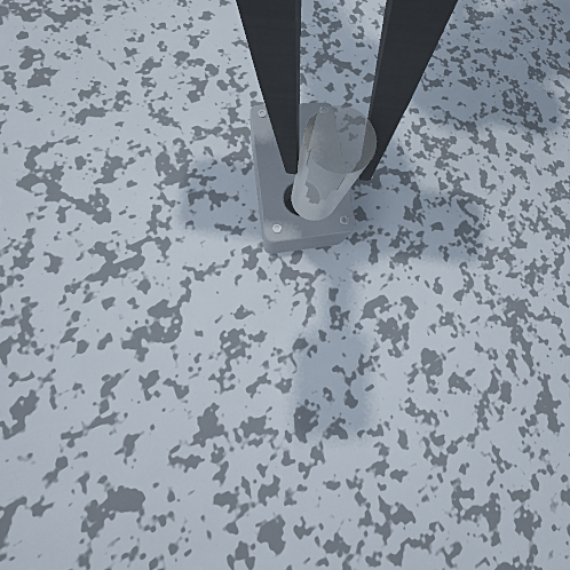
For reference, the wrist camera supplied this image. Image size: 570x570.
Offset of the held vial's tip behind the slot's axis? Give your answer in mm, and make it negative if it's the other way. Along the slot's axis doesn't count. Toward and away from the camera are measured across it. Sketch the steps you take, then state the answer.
Leading end at (313, 198), slot at (302, 197)
Gap along the axis ≈ 40.4 mm
Pushed straight in, it lands at (300, 227)
Its miss has a component of 28.4 px toward the viewer
Scale that way ≈ 2.13 px/mm
Offset = 28.4 / 2.13 = 13.3 mm
Answer: -13.3
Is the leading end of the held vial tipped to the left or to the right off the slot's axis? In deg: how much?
0°
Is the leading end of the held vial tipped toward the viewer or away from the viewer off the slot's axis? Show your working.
If it were straight, the held vial would be seen about 20° from end-on
It's seen about 15° from end-on
Its back end leans 20 - 15 = 5° toward the viewer, so its leading end points away from the viewer
Answer: Away
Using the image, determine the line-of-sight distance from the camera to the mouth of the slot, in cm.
17.4 cm
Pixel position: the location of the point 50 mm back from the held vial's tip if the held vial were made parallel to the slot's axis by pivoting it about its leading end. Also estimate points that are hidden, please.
(345, 127)
